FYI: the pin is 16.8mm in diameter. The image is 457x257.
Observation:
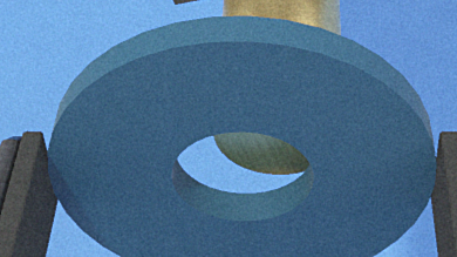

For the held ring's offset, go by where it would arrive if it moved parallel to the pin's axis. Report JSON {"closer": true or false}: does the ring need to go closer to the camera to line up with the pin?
{"closer": true}
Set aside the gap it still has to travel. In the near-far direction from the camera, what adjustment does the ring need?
Move it nearer the camera.
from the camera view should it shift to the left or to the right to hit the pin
to the right
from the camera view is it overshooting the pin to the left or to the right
to the left
